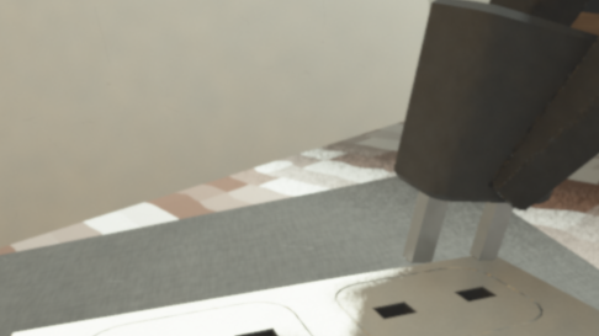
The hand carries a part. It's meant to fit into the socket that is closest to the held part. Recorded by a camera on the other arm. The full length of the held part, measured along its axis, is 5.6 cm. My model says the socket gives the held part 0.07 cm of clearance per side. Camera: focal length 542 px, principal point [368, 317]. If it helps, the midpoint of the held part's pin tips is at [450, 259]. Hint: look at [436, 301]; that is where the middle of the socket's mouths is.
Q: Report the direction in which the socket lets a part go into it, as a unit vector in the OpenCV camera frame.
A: [-0.01, 0.89, 0.46]
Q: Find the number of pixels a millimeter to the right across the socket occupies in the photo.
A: 4.3
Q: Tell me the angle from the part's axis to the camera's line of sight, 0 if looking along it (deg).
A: 70
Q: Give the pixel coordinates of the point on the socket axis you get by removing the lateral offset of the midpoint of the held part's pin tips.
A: [437, 286]
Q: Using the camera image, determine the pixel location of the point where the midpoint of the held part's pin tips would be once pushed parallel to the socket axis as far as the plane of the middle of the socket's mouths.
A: [449, 273]
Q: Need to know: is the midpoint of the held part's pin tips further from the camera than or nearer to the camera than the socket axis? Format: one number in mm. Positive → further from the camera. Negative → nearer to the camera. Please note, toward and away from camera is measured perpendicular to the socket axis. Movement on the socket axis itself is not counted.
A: 18.2
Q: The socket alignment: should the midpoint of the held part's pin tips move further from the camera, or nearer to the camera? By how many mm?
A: 18.2 mm nearer
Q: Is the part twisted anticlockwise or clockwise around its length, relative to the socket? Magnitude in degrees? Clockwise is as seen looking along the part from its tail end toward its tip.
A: 5 deg anticlockwise
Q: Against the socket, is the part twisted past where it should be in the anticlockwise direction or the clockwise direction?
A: anticlockwise
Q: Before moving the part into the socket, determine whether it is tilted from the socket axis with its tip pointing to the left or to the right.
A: Left
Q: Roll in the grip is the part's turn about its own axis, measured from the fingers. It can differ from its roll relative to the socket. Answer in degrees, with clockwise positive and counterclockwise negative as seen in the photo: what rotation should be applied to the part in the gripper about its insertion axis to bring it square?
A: +5°
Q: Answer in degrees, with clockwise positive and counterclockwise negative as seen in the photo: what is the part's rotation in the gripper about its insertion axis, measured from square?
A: -5°
